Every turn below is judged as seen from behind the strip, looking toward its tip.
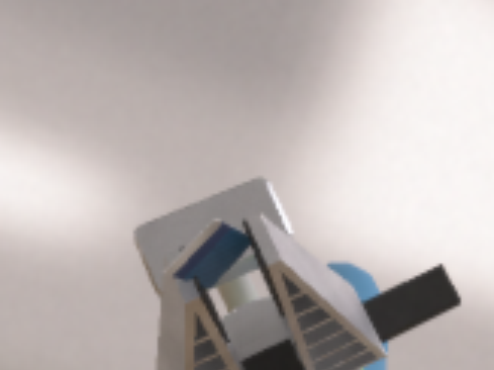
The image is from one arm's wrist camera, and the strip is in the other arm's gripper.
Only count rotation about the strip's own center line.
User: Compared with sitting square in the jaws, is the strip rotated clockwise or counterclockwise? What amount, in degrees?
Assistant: clockwise, 20 degrees
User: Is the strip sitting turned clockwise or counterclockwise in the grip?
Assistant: clockwise
